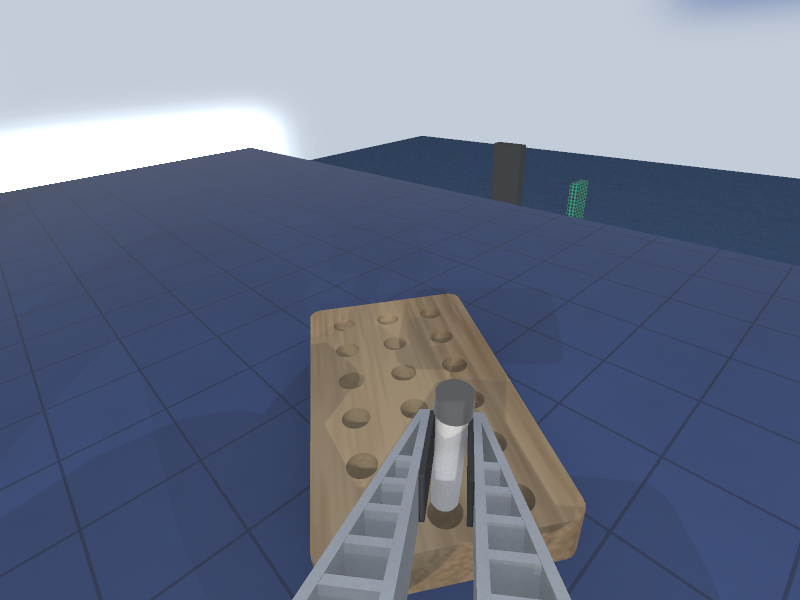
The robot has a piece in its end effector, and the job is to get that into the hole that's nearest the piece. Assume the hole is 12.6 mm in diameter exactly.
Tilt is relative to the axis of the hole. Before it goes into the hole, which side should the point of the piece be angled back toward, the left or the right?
It should be angled back toward the right.
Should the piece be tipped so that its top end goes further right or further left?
left
